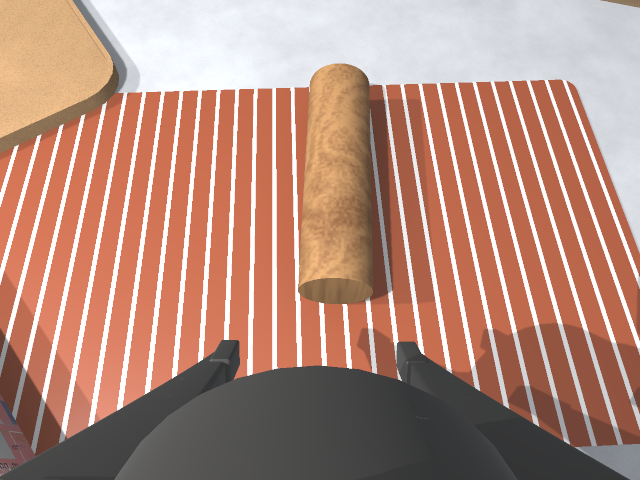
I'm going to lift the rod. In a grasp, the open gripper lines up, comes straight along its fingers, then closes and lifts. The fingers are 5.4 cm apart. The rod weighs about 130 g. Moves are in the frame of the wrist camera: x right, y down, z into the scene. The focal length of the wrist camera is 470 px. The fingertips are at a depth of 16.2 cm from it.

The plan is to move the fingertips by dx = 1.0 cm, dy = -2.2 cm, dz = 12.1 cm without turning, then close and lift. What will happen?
It's held firmly, and lifts cleanly.
